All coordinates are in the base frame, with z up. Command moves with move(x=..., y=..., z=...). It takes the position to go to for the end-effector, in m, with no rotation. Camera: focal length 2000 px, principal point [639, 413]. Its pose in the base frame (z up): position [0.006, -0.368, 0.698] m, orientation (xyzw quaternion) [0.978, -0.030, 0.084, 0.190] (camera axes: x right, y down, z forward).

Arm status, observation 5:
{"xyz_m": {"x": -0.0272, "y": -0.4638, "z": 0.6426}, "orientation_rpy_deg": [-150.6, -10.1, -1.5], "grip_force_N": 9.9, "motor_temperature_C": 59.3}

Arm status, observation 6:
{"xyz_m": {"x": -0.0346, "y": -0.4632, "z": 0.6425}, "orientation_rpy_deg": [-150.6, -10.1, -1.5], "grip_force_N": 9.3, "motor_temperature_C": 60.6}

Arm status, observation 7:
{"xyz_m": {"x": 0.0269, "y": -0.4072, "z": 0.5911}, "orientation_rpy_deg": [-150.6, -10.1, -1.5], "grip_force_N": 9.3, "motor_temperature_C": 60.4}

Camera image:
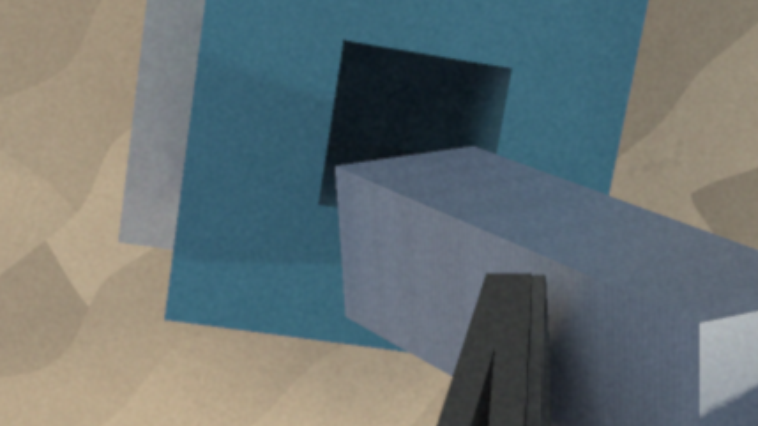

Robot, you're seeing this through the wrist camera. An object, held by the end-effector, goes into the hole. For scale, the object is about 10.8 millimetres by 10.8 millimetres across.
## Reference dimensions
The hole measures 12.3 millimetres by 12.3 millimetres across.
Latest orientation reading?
[-150.6, -10.1, -1.5]

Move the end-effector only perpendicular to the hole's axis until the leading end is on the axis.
move(x=0.0280, y=-0.4019, z=0.5911)

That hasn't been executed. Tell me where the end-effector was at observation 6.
{"x": -0.0346, "y": -0.4632, "z": 0.6425}
